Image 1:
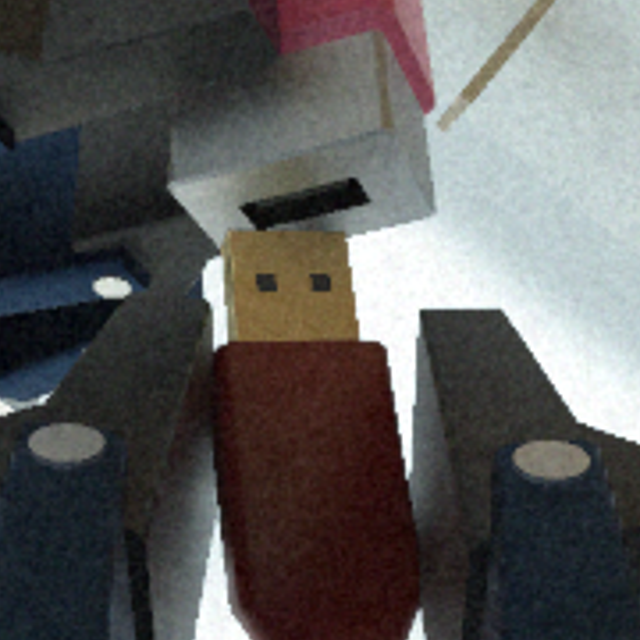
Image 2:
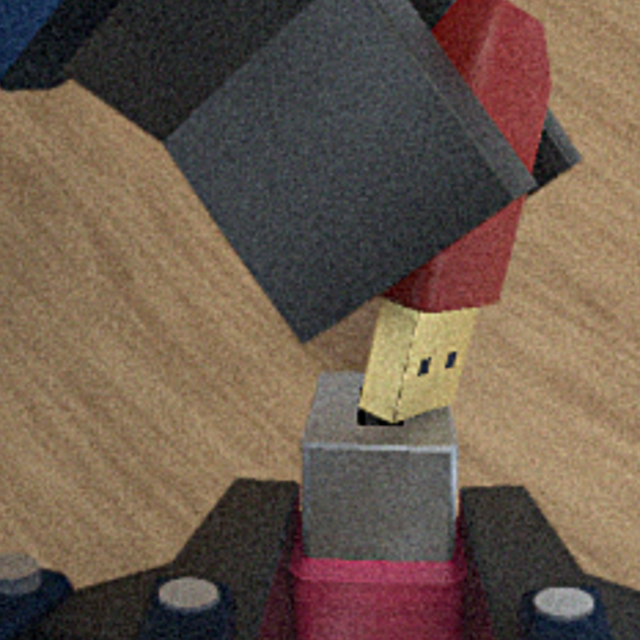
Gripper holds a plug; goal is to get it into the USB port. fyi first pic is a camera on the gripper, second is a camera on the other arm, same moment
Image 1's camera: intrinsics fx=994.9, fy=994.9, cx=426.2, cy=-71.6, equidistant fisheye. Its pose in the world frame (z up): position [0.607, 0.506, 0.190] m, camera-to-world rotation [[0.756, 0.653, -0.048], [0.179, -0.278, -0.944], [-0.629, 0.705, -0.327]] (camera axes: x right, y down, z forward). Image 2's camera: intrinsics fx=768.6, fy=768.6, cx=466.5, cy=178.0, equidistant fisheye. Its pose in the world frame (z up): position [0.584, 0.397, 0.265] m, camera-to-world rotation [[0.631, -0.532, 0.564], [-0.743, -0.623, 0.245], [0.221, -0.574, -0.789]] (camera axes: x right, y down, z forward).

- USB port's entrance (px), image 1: (304, 204)
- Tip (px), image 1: (283, 238)
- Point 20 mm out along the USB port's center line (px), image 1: (311, 391)
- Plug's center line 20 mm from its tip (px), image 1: (304, 433)
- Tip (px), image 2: (407, 406)
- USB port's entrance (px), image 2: (380, 404)
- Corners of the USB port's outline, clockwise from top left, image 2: (360, 385), (401, 387), (403, 426), (356, 425)
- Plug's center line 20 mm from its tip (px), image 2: (452, 221)
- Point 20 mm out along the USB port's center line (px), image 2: (385, 223)
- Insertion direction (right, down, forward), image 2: [-0.04, 1.00, 0.06]
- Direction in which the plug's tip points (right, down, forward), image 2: [-0.24, 0.97, 0.04]
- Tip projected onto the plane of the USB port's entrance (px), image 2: (407, 417)
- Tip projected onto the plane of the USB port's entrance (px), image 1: (283, 227)

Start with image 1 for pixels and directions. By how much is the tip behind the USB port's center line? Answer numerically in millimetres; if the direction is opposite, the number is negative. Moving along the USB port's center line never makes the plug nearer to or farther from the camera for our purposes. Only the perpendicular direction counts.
4.0

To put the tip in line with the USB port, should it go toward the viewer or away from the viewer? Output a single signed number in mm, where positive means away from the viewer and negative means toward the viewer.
-4.0

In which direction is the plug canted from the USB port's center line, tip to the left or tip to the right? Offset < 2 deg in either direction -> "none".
Left

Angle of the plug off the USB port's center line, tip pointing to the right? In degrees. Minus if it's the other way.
-4

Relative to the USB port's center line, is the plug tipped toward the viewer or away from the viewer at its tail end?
Away

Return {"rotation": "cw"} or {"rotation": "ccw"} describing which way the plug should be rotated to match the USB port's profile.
{"rotation": "ccw"}

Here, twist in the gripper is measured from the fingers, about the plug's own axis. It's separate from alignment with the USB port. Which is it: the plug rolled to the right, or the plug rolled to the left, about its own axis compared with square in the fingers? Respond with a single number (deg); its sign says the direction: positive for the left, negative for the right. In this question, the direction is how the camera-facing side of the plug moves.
-14

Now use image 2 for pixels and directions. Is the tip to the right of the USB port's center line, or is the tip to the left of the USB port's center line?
Right
